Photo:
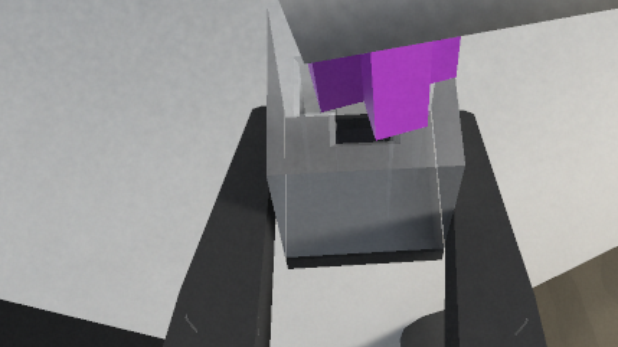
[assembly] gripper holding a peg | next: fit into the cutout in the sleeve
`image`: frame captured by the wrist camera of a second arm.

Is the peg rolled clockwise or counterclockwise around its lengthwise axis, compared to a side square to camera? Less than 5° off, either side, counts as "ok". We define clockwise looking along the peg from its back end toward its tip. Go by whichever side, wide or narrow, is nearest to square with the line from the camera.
counterclockwise
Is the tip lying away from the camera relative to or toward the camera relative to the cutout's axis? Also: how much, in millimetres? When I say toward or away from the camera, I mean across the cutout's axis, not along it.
toward, 8.4 mm
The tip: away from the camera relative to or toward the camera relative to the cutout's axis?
toward
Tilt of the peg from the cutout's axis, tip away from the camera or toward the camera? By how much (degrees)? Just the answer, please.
away, 1.1°
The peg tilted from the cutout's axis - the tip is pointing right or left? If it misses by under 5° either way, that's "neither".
neither
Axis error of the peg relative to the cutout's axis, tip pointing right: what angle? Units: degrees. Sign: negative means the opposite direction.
2.1
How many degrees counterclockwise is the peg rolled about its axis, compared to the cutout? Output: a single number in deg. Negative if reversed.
12.4
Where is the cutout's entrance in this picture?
(362,83)
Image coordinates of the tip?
(382,76)
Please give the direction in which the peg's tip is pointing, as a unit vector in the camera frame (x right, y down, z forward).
[-0.02, 0.50, 0.87]
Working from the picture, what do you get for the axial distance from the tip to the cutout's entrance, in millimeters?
16.6 mm
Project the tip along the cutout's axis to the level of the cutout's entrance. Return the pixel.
(378,159)
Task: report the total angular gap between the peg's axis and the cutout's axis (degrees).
2.4°
